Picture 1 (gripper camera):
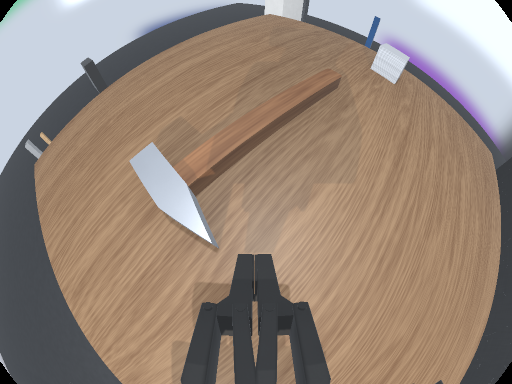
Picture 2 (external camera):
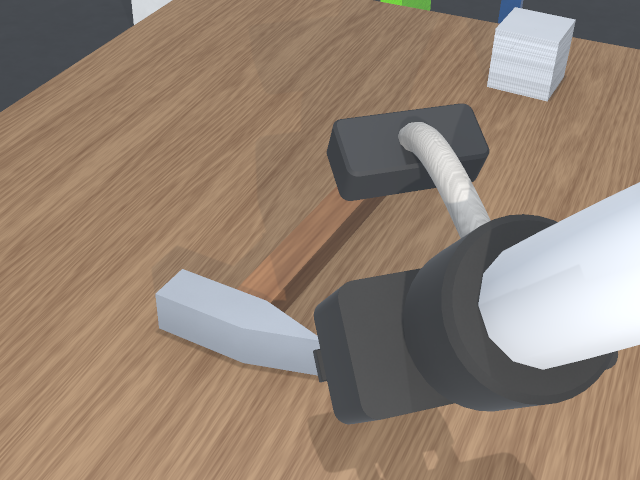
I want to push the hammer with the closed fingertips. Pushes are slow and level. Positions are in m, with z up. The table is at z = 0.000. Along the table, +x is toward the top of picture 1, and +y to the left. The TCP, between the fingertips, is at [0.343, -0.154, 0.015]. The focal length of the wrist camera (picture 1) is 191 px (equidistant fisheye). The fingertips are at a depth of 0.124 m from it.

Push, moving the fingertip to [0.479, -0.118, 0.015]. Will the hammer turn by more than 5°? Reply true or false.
true

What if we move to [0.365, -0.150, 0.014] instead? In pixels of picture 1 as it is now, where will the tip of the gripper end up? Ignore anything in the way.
[249, 234]
